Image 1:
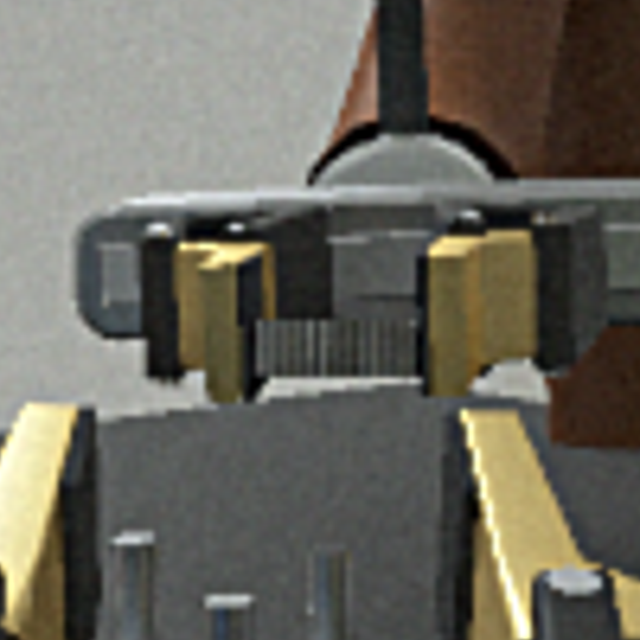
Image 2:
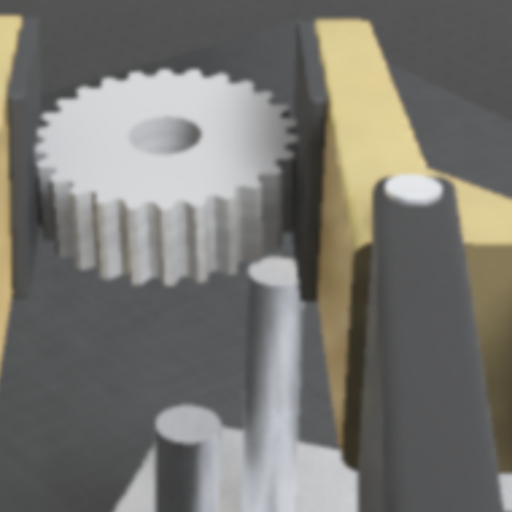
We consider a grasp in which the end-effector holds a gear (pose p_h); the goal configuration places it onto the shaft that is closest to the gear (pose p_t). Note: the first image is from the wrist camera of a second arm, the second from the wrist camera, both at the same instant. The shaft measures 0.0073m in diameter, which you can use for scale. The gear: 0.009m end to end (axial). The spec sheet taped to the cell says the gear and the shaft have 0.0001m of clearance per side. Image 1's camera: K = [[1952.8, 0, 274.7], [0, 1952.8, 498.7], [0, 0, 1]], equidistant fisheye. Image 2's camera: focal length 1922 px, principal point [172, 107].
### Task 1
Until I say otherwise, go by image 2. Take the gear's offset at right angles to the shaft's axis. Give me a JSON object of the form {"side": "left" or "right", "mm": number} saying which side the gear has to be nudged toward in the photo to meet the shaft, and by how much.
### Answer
{"side": "right", "mm": 2.6}
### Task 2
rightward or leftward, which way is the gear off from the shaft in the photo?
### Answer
leftward
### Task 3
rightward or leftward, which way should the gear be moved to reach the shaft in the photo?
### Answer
rightward
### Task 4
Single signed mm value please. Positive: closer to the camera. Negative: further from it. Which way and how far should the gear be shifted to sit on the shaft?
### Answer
-1.6
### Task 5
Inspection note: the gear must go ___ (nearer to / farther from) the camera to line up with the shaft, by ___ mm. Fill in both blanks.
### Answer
Farther from, 1.6 mm
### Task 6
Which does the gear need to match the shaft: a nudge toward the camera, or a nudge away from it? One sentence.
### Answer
It needs a nudge away from the camera.
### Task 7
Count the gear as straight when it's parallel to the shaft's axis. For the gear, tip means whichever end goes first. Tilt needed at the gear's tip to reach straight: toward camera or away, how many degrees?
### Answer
Toward, 6°
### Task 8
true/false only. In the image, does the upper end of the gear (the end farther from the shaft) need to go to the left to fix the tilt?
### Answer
false
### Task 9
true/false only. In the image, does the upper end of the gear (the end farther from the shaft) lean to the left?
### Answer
true
